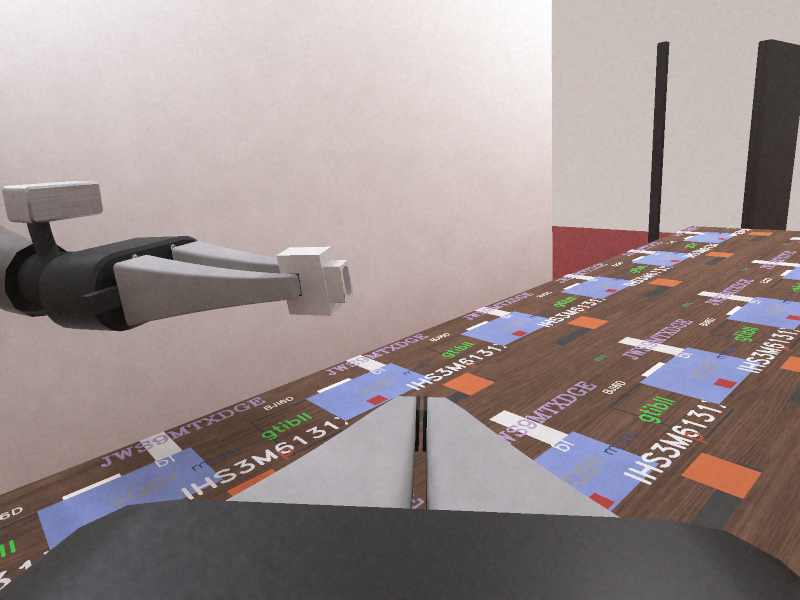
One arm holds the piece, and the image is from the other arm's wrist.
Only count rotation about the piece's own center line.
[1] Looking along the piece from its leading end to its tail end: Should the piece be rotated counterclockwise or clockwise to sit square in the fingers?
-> Clockwise
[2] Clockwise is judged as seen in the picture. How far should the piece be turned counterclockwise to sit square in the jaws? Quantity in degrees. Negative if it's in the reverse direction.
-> -7
